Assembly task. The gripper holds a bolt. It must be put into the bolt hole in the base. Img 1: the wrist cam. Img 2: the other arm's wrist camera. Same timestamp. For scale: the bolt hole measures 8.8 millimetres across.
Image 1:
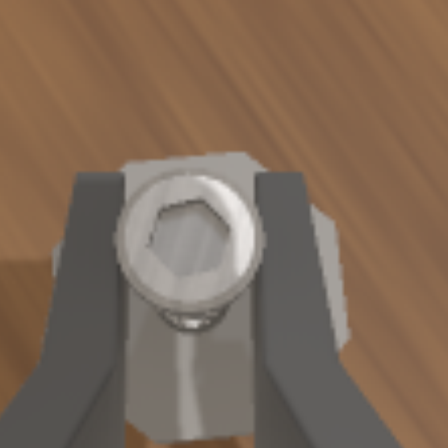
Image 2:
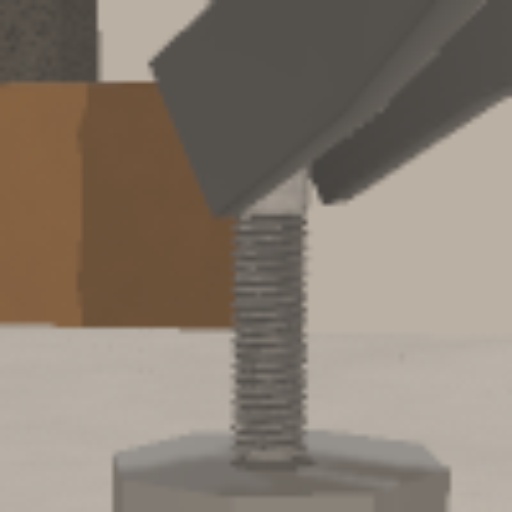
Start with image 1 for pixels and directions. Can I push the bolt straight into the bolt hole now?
Yes. It's lined up and straight, so slide it straight in.
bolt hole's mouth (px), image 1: [192, 296]
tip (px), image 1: [189, 294]
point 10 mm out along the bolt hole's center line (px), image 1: [192, 287]
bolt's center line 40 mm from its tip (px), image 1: [189, 250]
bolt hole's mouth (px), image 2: [271, 462]
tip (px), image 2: [268, 452]
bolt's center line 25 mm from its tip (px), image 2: [269, 211]
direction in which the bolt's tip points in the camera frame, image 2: [0.03, 0.97, 0.23]
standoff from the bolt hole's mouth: 1.0 mm
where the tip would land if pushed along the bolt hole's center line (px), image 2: [268, 462]
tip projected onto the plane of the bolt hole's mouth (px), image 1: [189, 295]
